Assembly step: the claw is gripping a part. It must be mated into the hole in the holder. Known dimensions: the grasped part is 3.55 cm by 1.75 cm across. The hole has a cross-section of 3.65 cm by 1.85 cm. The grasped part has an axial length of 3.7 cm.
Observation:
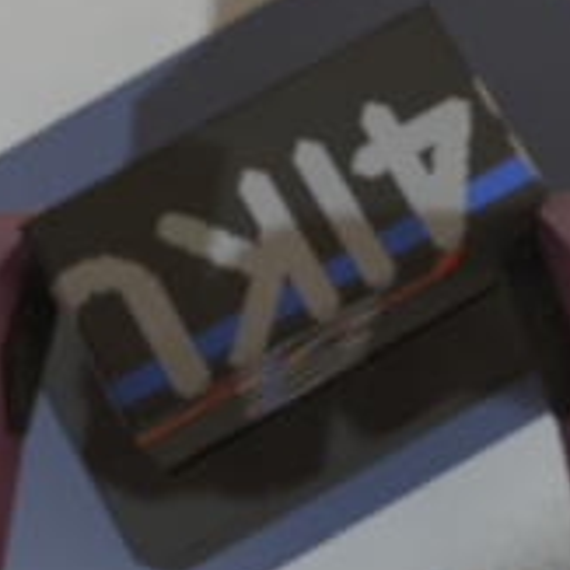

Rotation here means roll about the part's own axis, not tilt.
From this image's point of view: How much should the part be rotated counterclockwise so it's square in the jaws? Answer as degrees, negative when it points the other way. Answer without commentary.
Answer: -28

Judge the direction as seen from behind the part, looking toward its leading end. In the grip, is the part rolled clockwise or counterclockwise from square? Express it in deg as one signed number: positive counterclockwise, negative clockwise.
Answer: 28

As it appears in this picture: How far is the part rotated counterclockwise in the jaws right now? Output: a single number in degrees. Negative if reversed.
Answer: 28

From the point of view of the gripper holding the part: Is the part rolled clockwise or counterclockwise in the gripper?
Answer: counterclockwise
